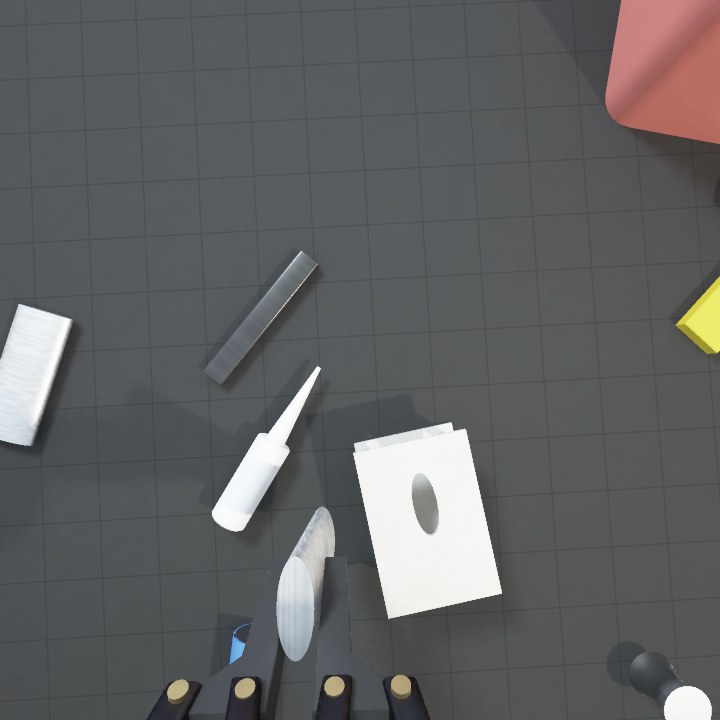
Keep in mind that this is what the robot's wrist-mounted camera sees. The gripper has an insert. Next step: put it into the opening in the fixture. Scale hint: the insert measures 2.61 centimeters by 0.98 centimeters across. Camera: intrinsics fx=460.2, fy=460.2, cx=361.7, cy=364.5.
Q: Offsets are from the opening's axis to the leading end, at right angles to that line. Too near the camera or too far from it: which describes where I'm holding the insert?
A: Too far from it.

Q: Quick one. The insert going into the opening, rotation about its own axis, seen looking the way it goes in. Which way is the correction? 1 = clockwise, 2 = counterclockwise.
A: 2

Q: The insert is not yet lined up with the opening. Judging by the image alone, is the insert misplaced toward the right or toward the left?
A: Toward the left

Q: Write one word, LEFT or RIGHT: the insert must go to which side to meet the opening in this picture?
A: RIGHT

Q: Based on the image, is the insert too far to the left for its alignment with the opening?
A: Yes

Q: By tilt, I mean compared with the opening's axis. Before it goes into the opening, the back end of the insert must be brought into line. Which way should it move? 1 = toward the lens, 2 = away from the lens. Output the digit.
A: 2

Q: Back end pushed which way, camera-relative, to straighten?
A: Away from the camera.

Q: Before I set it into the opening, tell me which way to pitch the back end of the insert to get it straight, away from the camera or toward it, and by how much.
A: Away from the camera by 4°

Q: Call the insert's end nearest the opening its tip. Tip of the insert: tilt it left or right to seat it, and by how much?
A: Left by 2°

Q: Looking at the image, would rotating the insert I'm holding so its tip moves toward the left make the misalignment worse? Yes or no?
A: No
